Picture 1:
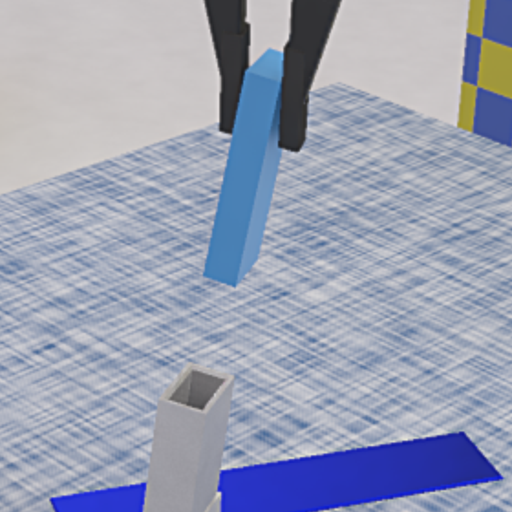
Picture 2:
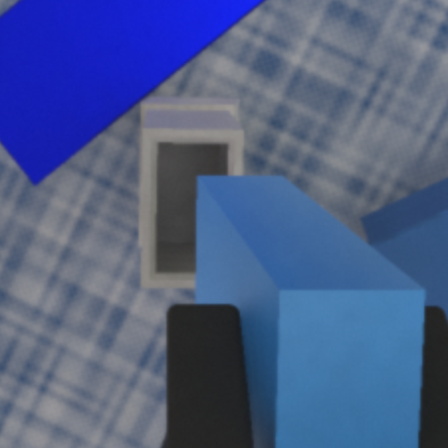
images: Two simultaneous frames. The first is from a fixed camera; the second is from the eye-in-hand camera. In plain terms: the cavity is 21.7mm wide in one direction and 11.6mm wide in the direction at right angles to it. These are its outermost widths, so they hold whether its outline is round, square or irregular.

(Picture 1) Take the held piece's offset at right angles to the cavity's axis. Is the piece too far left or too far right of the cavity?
right
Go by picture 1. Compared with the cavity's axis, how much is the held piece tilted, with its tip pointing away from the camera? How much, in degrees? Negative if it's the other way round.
1
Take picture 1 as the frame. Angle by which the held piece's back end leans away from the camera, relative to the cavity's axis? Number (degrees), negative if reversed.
-1
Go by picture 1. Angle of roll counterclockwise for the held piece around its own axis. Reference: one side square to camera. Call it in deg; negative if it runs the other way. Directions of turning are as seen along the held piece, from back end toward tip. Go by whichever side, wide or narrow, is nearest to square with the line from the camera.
-14
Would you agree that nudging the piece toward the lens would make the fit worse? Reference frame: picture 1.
Yes
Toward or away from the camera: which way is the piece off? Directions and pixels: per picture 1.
Toward the camera
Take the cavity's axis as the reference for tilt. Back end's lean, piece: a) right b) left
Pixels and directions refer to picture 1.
a
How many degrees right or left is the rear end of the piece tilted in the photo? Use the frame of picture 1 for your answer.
3° right.
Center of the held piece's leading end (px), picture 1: x=230, y=267
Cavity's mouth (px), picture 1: x=197, y=387
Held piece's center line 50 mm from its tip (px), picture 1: x=262, y=123
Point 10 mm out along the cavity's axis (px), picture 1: x=201, y=360
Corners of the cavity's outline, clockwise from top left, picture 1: x=192, y=366, x=226, y=377, x=201, y=408, x=167, y=397
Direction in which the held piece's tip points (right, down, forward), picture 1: [-0.20, 0.85, 0.48]
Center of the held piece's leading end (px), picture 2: x=237, y=256
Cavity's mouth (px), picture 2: x=191, y=209
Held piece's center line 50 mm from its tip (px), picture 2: x=304, y=358
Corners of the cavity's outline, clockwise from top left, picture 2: x=157, y=142, x=228, y=144, x=225, y=275, x=155, y=274
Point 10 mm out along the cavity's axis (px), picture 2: x=193, y=218
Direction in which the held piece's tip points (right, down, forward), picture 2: [-0.05, -0.18, 0.98]
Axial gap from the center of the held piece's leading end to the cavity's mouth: 45.0 mm
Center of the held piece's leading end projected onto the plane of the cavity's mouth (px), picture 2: x=221, y=206
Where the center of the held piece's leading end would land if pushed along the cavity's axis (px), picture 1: x=212, y=390
